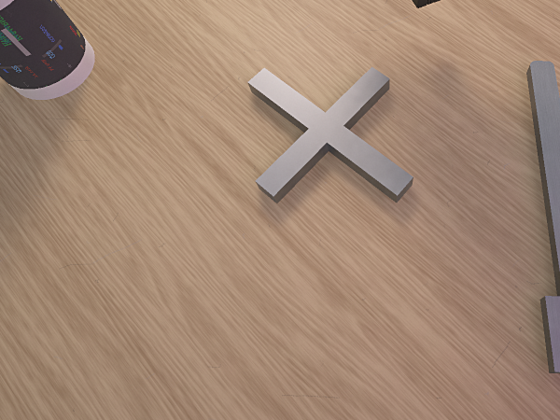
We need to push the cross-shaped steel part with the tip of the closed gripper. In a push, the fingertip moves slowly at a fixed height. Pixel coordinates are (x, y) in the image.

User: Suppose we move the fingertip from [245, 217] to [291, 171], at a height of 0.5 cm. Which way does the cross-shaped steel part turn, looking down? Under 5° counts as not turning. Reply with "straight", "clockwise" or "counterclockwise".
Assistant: straight
